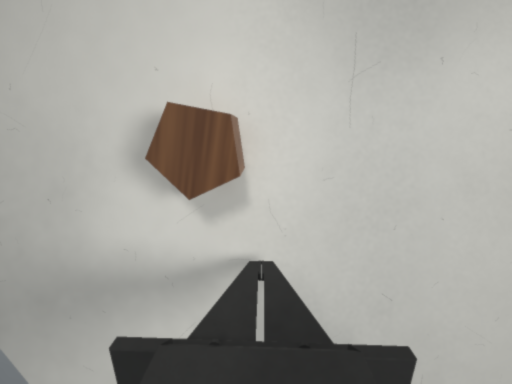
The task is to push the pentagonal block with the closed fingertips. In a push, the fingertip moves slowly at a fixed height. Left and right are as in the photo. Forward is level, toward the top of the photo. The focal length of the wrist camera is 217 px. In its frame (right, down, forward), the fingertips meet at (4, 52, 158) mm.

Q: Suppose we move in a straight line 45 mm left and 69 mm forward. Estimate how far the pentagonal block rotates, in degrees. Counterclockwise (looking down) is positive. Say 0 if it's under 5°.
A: -27

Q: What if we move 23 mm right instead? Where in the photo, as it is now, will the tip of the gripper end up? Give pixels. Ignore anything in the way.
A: (293, 264)

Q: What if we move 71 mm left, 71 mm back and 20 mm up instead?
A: (164, 362)
